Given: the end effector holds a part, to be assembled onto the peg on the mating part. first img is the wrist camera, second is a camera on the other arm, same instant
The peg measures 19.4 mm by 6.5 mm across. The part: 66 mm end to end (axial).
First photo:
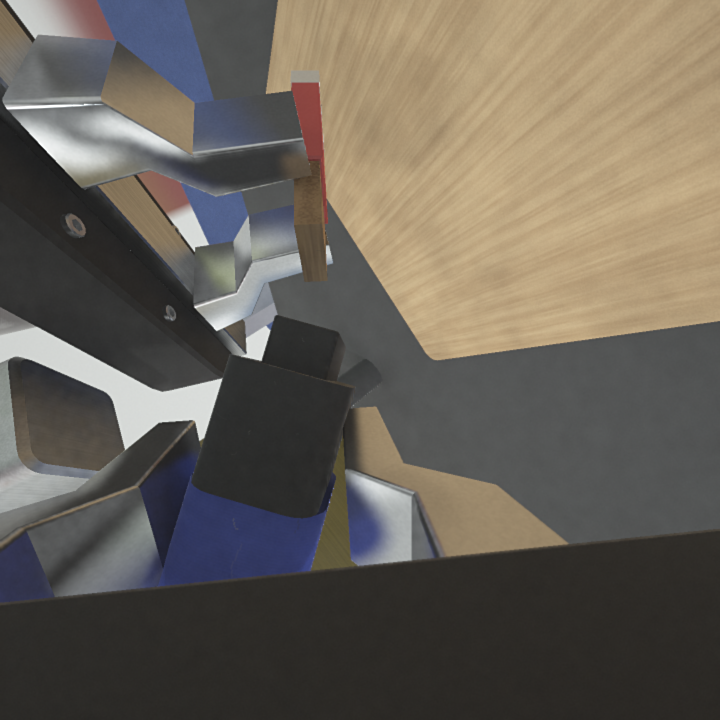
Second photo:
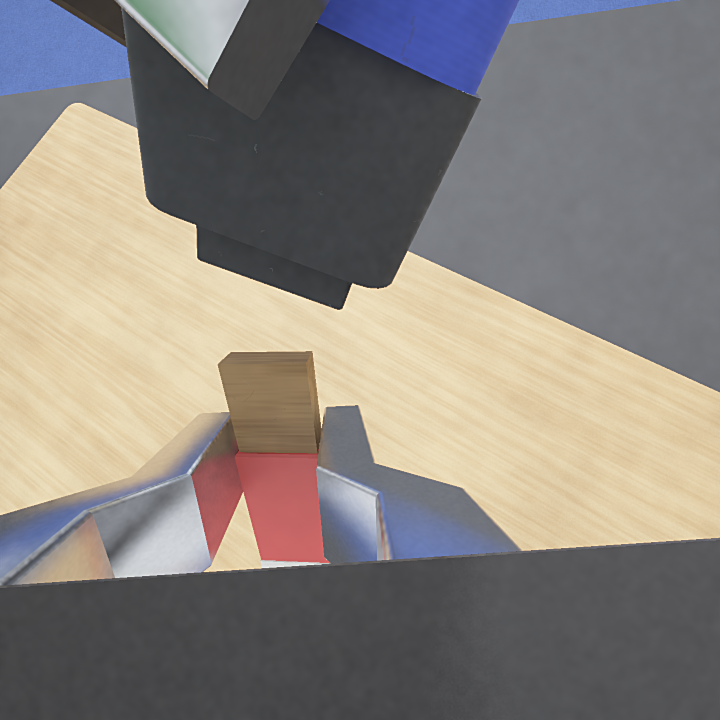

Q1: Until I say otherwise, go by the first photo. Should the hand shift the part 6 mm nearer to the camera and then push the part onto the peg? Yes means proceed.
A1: No. Swing the part's tail end 17 deg to the right and 26 deg nearer to the camera, pivoting on its leading end. Then make that move, and guide it straight on.

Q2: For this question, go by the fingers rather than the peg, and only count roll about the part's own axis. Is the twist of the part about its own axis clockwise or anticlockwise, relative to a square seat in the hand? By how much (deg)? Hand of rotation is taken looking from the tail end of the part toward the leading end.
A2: Anticlockwise, 4 deg
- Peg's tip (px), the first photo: (312, 255)
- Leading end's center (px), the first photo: (316, 332)
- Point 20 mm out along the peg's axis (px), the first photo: (314, 320)
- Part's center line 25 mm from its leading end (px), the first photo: (287, 432)
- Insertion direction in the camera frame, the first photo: [-0.09, -0.88, 0.46]
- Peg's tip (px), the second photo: (266, 357)
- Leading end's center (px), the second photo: (282, 267)
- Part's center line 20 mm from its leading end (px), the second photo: (303, 157)
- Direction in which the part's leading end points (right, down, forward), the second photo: [-0.32, 0.64, 0.69]
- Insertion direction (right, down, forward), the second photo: [0.05, 0.91, 0.42]
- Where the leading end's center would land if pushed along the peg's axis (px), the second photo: (294, 357)
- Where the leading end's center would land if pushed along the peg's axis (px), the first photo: (314, 273)
